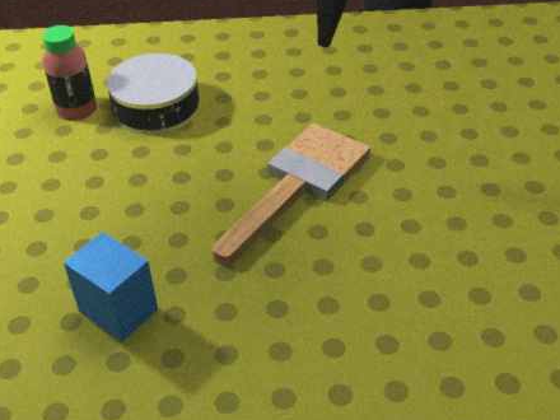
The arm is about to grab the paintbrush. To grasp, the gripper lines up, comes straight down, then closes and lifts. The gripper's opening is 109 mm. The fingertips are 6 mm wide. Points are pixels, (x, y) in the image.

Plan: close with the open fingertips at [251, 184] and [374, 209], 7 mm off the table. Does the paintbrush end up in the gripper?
Yes
